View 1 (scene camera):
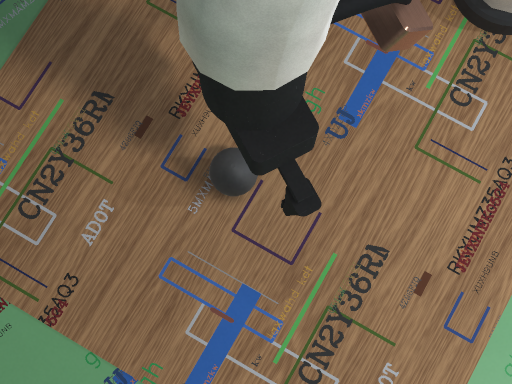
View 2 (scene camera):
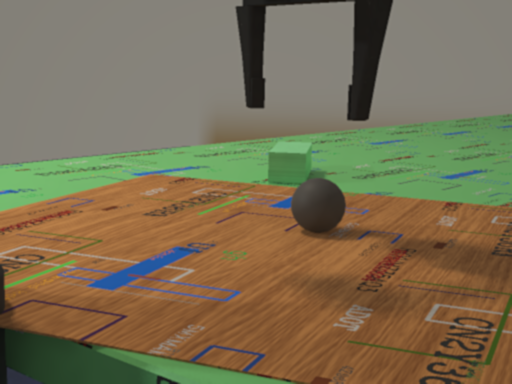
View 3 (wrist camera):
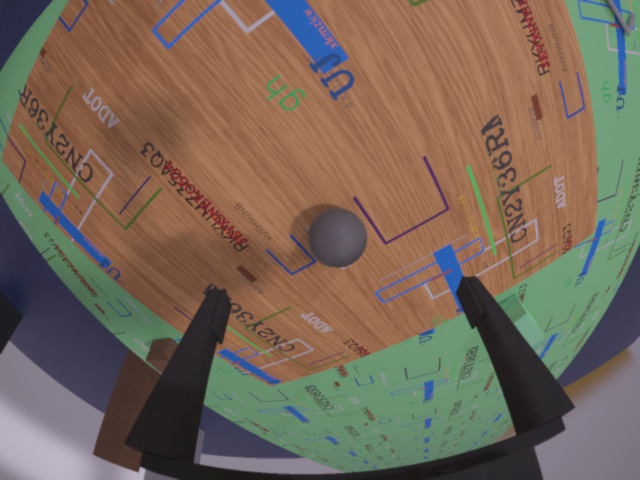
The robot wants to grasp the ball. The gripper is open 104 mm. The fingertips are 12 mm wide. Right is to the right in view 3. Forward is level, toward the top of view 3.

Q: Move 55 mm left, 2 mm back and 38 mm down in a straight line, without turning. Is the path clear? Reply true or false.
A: true
